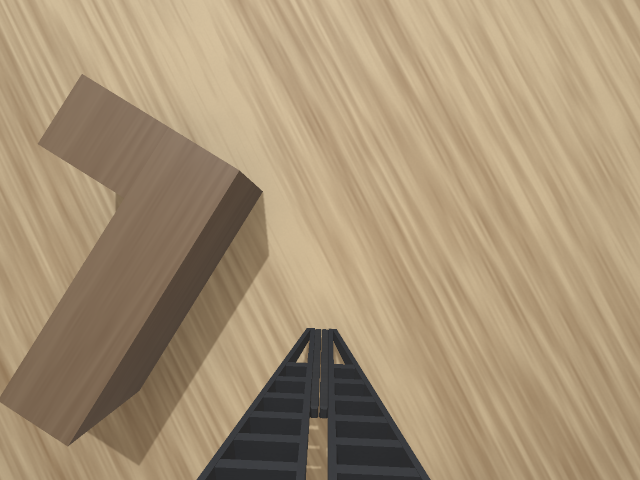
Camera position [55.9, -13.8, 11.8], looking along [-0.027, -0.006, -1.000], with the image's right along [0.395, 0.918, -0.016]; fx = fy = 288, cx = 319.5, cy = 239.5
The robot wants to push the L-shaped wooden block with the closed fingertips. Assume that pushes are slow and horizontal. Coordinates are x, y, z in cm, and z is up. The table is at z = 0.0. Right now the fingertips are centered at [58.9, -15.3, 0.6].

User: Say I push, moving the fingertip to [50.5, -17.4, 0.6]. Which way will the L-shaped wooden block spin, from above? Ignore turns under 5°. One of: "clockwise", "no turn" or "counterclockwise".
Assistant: counterclockwise
